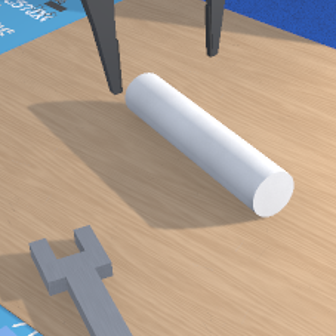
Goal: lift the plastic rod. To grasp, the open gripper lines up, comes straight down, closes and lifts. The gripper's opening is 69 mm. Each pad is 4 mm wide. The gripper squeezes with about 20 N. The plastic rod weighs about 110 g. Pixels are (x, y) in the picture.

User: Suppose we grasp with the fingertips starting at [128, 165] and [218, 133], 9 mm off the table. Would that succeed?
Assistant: Yes
